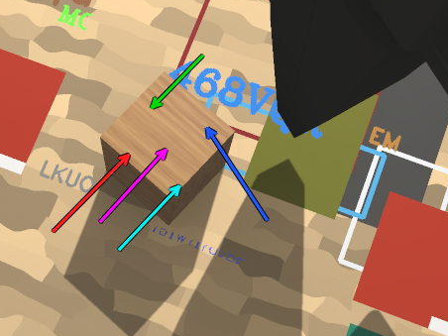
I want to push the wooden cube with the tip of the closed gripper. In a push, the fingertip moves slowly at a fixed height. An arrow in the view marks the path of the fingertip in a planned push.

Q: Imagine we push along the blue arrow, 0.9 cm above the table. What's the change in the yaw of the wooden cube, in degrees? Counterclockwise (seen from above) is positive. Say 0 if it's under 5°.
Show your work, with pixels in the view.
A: The push goes from (266, 219) to (207, 128).
In the view, it goes mostly up.
The center of mass is at (166, 152). Projected to the push's height, it's at (166, 160).
The push's line passes right of the center of mass.
Pushing up, right of the center of mass, turns it counterclockwise.
Answer: 52
